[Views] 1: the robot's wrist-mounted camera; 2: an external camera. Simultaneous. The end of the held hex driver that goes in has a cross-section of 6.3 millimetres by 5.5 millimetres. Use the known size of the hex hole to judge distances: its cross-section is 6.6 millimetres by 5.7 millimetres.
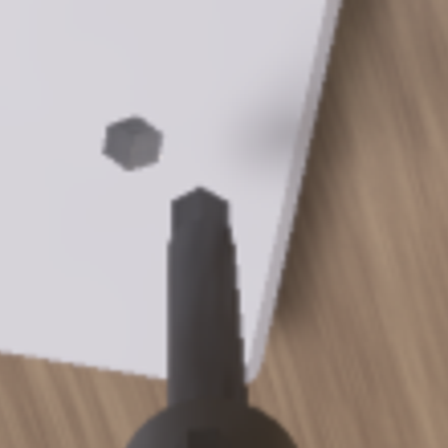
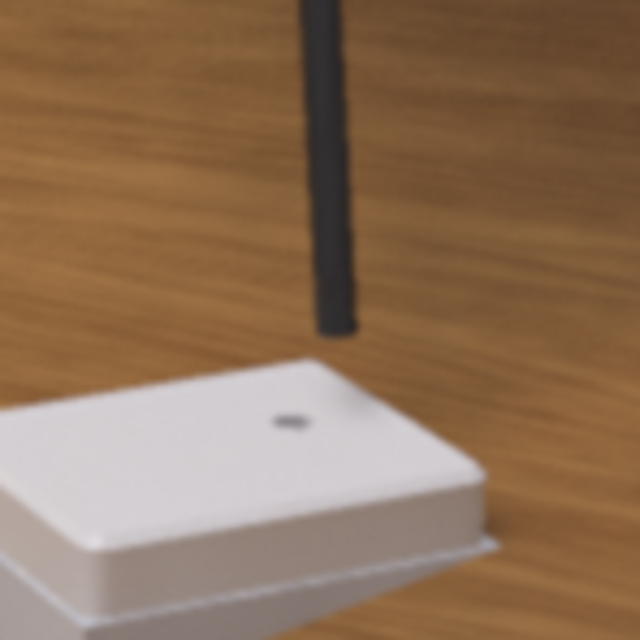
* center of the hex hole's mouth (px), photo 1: (133, 143)
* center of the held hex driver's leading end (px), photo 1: (199, 215)
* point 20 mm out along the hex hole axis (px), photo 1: (119, 248)
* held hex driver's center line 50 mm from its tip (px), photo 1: (209, 433)
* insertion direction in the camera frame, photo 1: [0.06, -0.45, 0.89]
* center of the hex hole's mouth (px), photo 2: (292, 421)
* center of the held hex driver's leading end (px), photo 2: (337, 336)
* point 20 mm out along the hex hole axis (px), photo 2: (297, 292)
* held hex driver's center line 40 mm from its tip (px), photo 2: (323, 62)
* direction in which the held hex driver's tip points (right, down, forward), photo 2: [0.05, 0.99, 0.13]
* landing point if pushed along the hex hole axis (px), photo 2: (334, 414)
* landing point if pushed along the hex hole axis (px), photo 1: (204, 153)
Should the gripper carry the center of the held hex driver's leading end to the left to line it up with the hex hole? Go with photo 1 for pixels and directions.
yes
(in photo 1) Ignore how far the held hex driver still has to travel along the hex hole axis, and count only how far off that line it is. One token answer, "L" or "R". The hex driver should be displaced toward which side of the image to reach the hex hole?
L
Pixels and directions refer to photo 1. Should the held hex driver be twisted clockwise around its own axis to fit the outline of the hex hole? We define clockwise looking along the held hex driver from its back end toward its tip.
yes
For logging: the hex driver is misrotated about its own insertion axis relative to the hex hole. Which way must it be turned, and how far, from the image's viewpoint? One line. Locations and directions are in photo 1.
clockwise 8 degrees
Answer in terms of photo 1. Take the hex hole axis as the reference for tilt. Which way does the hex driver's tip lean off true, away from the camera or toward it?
Away
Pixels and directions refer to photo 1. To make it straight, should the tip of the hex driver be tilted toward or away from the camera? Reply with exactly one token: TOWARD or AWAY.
TOWARD
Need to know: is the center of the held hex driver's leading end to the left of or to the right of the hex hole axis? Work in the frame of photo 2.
right
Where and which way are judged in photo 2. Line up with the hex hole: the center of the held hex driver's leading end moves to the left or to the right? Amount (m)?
left, 0.0060 m
